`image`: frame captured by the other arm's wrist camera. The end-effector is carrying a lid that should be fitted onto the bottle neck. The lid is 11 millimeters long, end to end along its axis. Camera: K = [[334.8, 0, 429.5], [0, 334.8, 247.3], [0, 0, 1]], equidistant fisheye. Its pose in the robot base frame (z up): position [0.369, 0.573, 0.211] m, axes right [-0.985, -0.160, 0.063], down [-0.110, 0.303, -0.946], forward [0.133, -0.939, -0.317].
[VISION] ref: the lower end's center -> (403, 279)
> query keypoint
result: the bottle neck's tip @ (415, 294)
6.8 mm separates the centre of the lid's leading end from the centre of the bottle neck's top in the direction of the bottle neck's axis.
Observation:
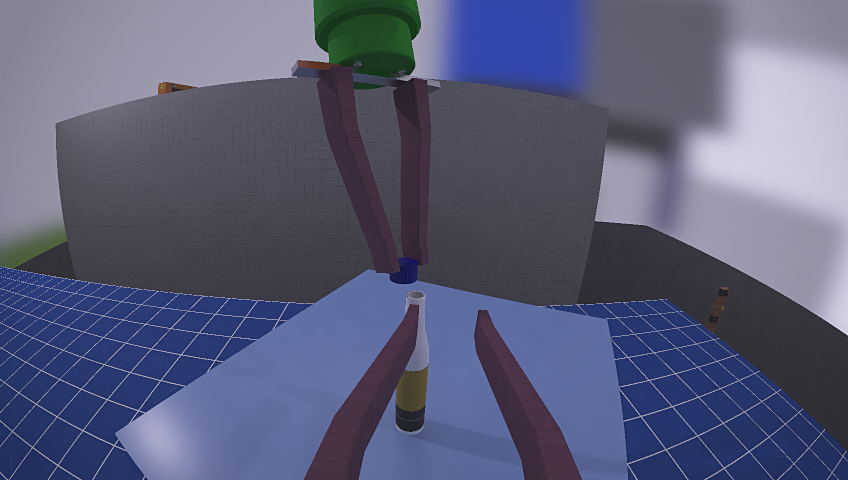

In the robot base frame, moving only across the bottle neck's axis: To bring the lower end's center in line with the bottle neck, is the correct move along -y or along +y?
+y

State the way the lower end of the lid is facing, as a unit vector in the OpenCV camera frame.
[-0.05, 0.96, 0.28]

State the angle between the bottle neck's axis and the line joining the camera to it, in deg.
63 degrees

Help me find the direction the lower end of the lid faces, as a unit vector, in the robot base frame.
[-0.02, 0.03, -1.00]

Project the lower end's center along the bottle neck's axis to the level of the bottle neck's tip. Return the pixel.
(403, 288)

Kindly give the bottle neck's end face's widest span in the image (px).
19 px

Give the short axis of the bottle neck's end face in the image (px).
9 px

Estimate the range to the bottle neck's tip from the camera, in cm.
20.6 cm

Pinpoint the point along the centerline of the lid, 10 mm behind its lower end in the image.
(403, 263)

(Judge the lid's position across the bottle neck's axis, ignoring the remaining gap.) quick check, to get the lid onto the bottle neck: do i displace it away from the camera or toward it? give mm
toward the camera, 7.7 mm

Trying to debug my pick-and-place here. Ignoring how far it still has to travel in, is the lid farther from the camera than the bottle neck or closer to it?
Farther

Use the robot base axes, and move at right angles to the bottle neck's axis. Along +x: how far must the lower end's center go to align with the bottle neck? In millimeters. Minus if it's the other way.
-9.5

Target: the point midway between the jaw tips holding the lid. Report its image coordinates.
(402, 268)

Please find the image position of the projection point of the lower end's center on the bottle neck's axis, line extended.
(416, 284)

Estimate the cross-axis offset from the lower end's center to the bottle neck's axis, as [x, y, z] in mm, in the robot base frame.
[-9.5, 5.9, 0.0]

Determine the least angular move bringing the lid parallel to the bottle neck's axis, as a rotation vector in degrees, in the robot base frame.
[-2, -1, 0]

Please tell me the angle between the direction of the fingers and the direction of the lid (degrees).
17 degrees

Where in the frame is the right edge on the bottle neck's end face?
(425, 295)

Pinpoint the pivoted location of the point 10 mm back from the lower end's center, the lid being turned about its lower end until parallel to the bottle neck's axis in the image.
(403, 264)

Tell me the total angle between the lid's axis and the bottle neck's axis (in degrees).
2 degrees
